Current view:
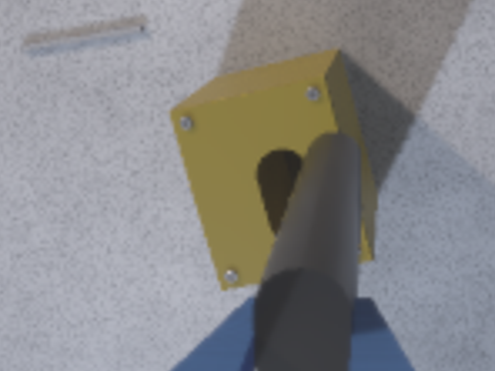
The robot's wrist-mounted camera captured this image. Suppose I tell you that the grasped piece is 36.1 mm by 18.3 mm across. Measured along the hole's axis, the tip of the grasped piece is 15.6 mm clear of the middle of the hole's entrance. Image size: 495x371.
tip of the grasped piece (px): (334, 184)
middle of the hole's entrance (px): (289, 198)
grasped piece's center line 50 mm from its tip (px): (326, 229)
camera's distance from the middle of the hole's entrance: 31.0 cm
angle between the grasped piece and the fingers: 0.0°
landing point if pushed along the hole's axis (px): (337, 172)

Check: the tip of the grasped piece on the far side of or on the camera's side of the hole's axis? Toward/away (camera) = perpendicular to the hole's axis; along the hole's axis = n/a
camera's side

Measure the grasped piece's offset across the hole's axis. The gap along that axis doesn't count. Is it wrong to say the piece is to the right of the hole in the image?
No

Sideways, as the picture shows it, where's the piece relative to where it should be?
Too far right

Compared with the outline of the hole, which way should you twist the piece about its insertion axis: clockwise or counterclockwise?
Twist it counterclockwise.

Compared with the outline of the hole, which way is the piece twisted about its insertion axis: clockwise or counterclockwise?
It's twisted clockwise.

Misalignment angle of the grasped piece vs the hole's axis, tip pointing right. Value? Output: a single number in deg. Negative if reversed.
-0.9

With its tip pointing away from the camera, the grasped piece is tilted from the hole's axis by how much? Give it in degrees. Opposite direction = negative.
1.4
